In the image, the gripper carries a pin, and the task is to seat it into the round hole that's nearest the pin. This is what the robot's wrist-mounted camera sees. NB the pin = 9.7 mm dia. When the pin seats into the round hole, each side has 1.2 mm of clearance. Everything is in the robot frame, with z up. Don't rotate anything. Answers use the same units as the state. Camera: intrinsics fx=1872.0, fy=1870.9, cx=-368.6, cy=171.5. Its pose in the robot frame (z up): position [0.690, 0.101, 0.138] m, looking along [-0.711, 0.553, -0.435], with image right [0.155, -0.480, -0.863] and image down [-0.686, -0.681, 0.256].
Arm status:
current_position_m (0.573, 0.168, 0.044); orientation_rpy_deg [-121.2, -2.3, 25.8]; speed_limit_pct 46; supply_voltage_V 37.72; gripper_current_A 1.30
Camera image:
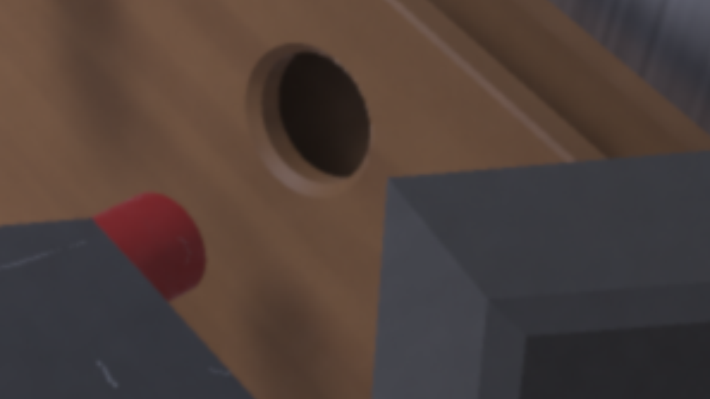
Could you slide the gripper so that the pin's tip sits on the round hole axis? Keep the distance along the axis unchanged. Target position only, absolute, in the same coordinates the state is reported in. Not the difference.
(0.585, 0.168, 0.044)
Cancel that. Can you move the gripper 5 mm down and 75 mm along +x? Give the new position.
(0.648, 0.168, 0.039)
